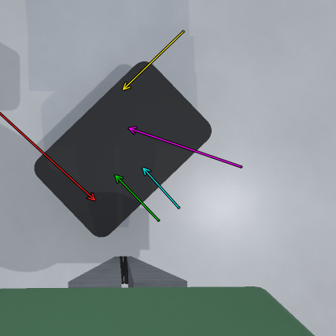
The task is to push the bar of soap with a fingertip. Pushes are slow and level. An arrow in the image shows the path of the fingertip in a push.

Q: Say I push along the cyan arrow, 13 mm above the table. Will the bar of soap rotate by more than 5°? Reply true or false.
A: false
